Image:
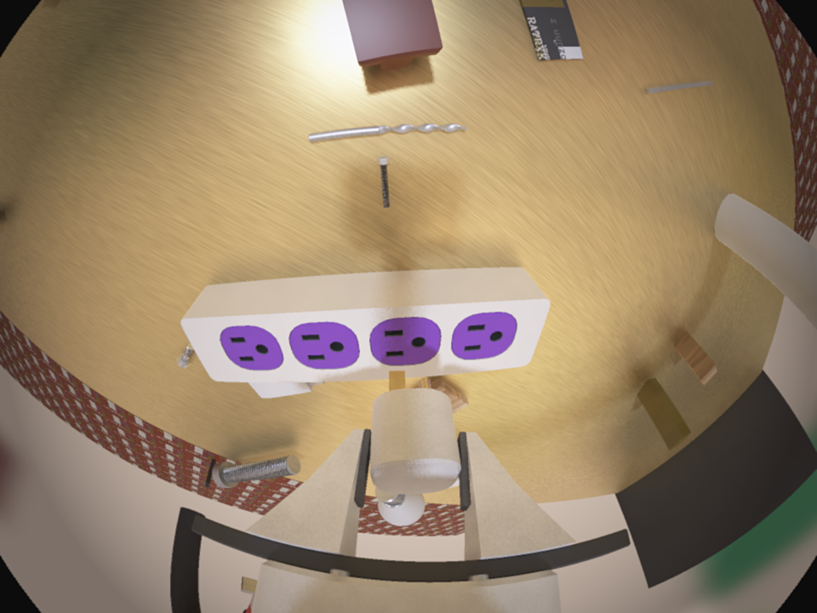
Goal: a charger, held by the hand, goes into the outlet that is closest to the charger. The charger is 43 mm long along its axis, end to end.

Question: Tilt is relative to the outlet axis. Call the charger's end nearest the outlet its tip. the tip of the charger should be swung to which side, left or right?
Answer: left
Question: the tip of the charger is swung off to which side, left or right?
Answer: right
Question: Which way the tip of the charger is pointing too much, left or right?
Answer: It points too much to the right.
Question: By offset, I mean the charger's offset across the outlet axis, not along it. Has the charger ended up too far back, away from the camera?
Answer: Yes
